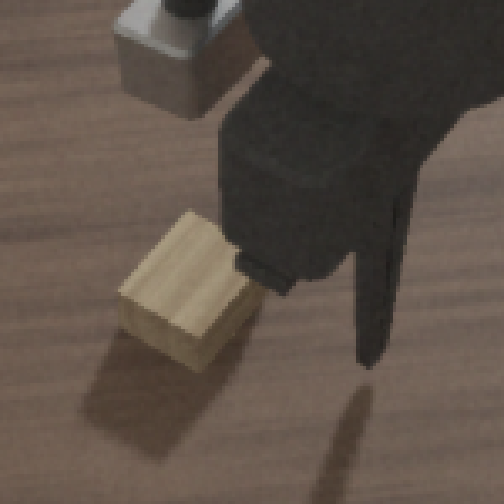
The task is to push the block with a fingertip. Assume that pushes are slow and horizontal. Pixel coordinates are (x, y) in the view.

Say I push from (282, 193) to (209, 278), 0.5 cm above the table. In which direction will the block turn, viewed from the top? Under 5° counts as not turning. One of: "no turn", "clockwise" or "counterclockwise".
no turn
